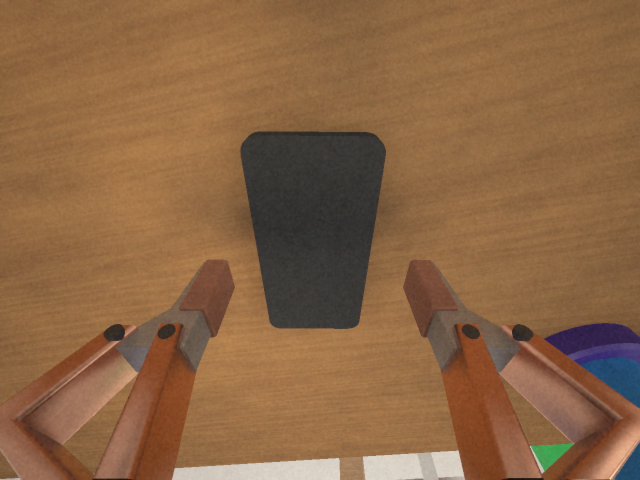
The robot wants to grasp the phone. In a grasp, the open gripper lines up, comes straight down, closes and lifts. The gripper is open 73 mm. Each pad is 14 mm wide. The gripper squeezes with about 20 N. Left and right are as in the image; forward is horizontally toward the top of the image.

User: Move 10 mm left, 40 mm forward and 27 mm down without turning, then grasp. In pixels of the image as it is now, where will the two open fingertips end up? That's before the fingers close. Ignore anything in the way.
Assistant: (207, 158) and (382, 159)

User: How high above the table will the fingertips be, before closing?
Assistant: 16 mm

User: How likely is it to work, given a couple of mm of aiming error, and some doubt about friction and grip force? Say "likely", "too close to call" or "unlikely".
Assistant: unlikely

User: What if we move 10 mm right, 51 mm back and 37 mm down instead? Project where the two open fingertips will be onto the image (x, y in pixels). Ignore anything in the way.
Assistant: (278, 292) and (389, 292)

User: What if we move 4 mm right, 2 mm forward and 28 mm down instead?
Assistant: (255, 233) and (399, 233)

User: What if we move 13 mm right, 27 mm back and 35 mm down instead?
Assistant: (279, 266) and (401, 266)

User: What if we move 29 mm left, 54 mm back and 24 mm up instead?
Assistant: (179, 395) and (335, 395)
